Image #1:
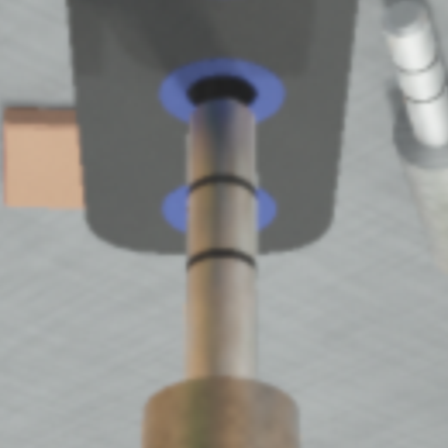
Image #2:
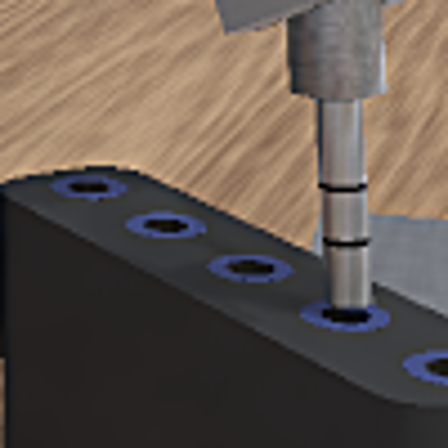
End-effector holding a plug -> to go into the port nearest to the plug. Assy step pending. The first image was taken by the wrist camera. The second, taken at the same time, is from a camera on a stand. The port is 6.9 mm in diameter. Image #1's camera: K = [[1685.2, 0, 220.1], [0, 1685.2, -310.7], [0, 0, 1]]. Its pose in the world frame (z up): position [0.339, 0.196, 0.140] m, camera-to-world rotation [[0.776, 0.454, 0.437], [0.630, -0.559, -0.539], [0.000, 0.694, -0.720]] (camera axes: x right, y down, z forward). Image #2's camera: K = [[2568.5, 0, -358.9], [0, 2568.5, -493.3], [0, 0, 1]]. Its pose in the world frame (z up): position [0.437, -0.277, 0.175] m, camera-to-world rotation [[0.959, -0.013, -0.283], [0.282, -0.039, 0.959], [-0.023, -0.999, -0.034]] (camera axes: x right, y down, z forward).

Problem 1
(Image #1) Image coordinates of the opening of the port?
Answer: [222, 93]
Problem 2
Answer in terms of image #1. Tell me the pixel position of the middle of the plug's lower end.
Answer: [222, 111]
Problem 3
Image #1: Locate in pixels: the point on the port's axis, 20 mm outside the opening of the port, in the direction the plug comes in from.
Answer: [222, 290]
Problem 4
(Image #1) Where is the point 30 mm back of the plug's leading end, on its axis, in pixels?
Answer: [221, 415]
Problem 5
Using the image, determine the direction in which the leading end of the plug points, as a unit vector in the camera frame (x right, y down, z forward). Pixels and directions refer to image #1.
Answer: [0.00, -0.65, 0.76]
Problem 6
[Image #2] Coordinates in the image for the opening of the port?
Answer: [345, 315]
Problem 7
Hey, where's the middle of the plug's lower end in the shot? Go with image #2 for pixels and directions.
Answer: [349, 307]
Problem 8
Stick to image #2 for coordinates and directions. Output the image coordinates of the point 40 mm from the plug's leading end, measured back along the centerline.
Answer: [333, 16]
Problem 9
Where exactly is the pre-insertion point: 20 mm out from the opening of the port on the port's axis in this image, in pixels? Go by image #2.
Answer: [343, 172]
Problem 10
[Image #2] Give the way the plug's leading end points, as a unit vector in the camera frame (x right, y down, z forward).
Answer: [0.05, 1.00, -0.02]
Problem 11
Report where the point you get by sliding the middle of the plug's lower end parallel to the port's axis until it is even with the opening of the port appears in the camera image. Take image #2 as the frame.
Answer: [349, 317]
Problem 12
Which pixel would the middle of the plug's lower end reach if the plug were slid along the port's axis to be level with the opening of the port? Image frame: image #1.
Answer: [222, 99]
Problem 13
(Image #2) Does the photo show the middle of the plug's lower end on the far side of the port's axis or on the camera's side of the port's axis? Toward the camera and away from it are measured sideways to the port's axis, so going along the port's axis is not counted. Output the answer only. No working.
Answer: Camera's side
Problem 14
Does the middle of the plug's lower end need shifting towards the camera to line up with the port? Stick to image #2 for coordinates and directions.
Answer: No
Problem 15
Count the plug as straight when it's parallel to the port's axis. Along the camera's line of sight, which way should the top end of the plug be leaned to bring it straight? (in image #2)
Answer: Toward the camera
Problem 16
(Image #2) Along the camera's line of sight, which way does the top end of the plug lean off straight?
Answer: Away from the camera
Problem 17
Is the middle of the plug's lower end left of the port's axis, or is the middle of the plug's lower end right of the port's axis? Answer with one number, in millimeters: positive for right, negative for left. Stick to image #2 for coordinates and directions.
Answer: 0.6
